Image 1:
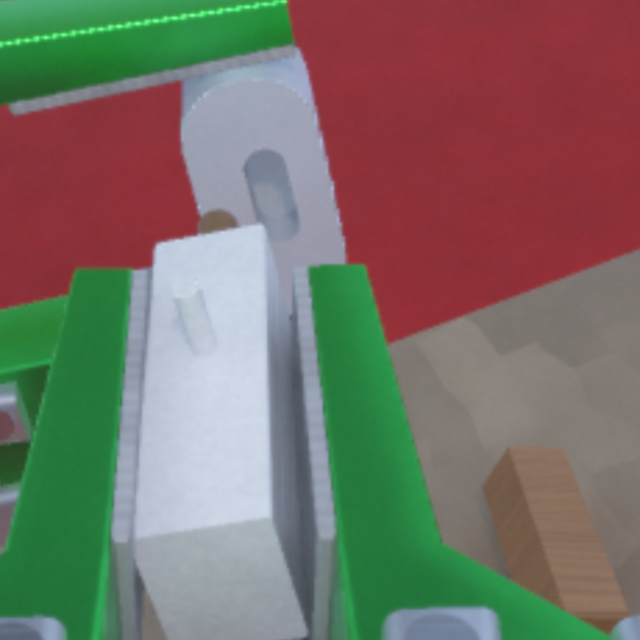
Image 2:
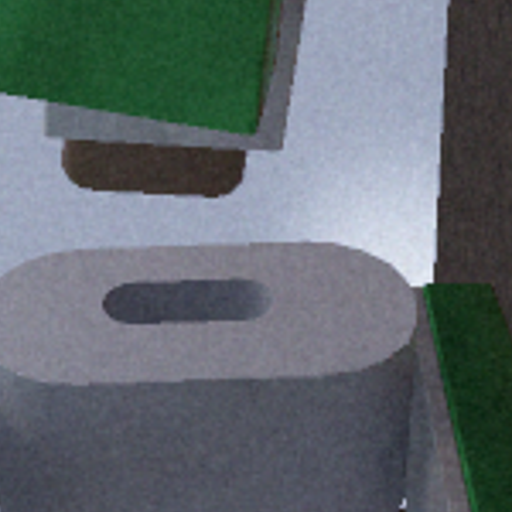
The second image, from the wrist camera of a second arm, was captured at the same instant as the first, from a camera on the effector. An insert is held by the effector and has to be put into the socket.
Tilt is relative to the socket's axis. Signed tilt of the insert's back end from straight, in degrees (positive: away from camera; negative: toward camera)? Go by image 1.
+6.9°

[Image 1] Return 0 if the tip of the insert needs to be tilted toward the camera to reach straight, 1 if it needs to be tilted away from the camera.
1

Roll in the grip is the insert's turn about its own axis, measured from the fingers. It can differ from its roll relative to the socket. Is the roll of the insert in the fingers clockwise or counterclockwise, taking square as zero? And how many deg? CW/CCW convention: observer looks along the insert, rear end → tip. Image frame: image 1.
13.0° counterclockwise

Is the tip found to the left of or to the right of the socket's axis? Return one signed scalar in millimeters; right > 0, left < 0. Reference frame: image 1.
-5.0

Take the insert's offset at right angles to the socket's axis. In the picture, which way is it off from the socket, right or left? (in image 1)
left

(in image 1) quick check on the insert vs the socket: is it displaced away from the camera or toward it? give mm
toward the camera, 1.2 mm

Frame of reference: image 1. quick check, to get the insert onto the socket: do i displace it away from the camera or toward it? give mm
away from the camera, 1.2 mm

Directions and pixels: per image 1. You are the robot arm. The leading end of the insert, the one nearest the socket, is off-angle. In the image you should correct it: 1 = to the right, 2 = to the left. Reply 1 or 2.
2

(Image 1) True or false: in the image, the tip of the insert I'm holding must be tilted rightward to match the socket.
False
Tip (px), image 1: (226, 251)
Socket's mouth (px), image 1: (272, 196)
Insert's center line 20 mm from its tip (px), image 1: (224, 394)
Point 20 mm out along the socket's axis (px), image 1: (282, 295)
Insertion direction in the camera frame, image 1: [-0.03, -0.45, 0.89]
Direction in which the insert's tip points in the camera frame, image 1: [-0.01, -0.56, 0.83]
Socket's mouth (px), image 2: (188, 301)
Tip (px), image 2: (152, 175)
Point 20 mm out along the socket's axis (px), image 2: (182, 34)
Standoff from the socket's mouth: 13.2 mm
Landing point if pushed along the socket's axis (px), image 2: (158, 347)
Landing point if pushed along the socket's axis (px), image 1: (224, 189)

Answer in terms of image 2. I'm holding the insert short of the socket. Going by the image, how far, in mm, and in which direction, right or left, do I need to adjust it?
2.0 mm, right

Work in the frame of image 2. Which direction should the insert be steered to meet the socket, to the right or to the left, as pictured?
It should be steered to the right.
